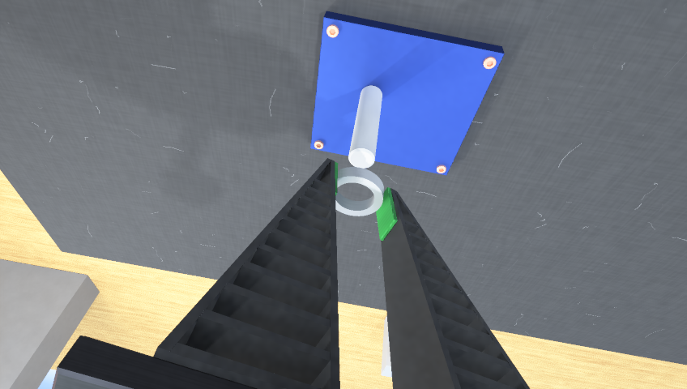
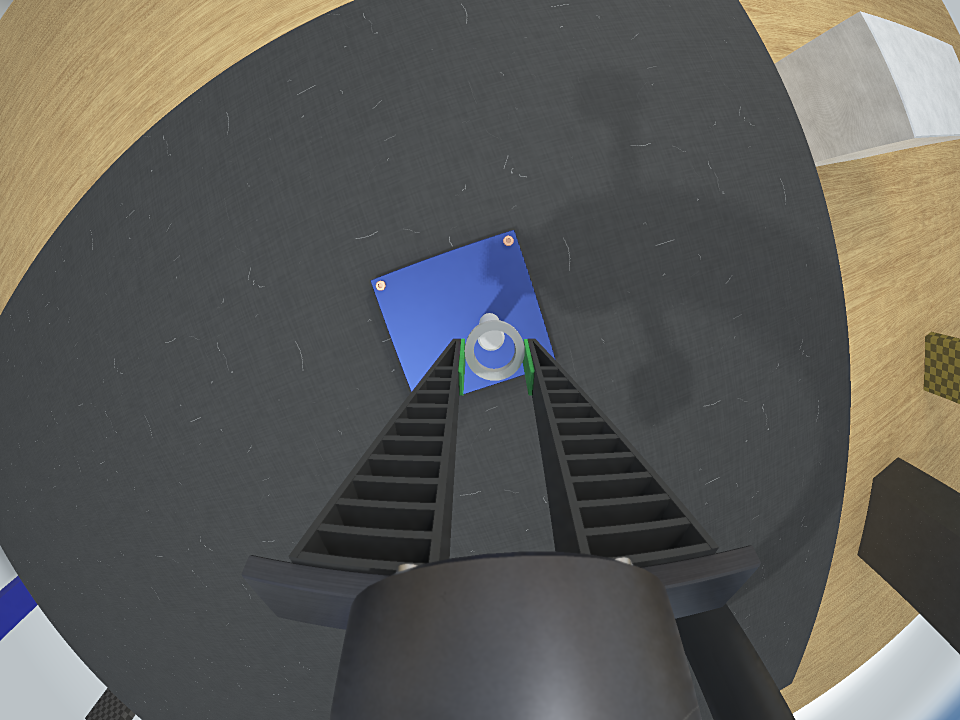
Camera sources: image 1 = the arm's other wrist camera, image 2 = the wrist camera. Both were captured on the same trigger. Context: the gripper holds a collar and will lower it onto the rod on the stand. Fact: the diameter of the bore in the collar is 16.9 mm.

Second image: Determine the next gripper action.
It's lined up and straight, so slide it straight on.
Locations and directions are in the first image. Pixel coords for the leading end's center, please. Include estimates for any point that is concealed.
(356, 187)
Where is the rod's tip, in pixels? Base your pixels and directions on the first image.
(361, 159)
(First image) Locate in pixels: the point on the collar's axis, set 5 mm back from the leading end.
(354, 195)
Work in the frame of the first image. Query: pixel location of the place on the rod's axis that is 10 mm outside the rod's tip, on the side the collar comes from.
(359, 174)
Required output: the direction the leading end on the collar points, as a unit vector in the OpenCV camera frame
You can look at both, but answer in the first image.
[0.14, -0.71, 0.69]
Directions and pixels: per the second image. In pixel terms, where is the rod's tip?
(491, 337)
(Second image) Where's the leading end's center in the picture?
(494, 348)
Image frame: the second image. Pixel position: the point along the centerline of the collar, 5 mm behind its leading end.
(494, 351)
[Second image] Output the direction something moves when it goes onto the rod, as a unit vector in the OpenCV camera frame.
[0.01, -0.21, 0.98]
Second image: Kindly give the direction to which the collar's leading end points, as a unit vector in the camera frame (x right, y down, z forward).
[0.00, -0.21, 0.98]
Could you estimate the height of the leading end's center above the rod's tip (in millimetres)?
20.1
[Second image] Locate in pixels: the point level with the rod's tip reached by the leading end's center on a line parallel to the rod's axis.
(493, 340)
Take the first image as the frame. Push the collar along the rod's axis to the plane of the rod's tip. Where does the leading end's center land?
(360, 157)
